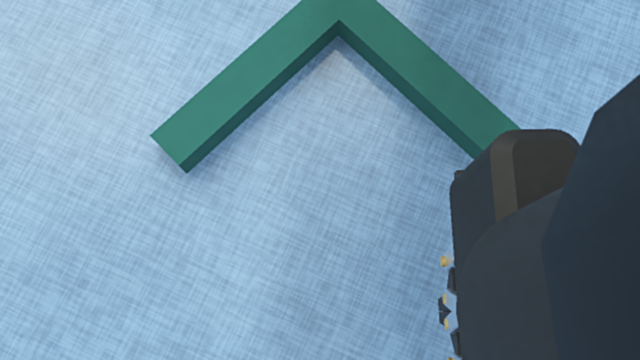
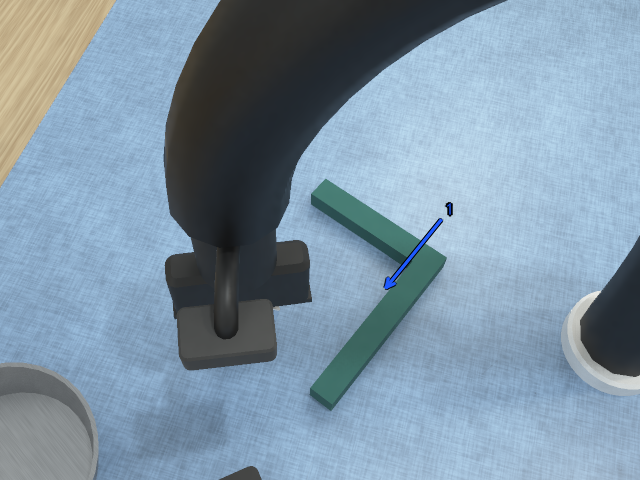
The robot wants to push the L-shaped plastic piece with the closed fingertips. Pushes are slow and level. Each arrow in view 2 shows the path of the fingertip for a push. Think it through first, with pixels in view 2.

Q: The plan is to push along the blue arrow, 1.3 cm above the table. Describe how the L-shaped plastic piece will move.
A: Center of mass: [375, 281]
Path: [440, 220] to [386, 287]
Looking along the push, its line passes 1.2 cm left of the center of mass.
Pushing on the left turns it clockwise.
Answer: It slides, and turns clockwise by about 10° (seen from above).
